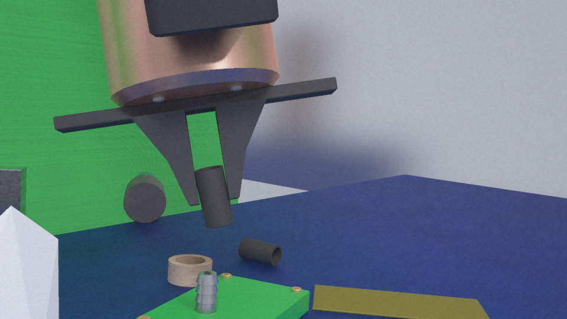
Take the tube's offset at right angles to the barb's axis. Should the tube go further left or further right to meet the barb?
left
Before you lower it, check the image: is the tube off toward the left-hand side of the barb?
No
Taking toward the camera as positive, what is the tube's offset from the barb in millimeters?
-4 mm
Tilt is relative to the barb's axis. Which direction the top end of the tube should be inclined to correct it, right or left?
It should be inclined to the right.
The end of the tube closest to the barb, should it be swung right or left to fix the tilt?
It should be swung left.
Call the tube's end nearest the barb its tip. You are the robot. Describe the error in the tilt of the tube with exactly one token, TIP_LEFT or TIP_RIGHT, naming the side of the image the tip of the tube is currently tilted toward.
TIP_RIGHT
